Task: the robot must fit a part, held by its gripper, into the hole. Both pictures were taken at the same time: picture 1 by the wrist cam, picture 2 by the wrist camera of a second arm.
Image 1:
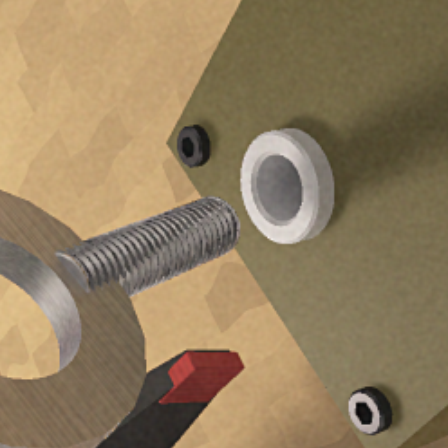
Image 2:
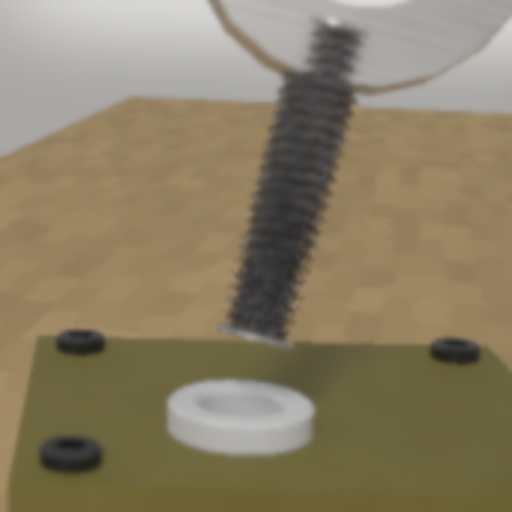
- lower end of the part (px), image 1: (215, 225)
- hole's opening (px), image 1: (275, 188)
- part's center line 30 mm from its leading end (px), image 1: (64, 286)
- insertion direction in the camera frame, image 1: [0.85, -0.23, 0.47]
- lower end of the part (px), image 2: (253, 340)
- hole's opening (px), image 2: (240, 401)
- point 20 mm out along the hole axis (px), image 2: (251, 205)
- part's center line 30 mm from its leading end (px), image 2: (333, 34)
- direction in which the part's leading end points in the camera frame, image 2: [-0.25, 0.97, 0.05]
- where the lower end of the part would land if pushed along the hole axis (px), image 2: (249, 416)
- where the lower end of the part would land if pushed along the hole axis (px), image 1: (261, 214)
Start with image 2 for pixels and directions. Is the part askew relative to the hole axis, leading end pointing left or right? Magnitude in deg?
left, 11.6°
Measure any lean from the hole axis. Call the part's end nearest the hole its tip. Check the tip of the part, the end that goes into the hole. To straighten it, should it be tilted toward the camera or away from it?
Away from it
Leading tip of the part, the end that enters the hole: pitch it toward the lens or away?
Away
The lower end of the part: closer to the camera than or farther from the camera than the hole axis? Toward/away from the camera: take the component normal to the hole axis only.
closer
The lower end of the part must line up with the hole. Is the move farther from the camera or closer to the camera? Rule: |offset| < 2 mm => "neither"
farther
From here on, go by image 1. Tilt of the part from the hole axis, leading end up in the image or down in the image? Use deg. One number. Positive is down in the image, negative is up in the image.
-4.5
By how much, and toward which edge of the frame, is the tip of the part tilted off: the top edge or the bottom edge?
4.5° toward the top edge
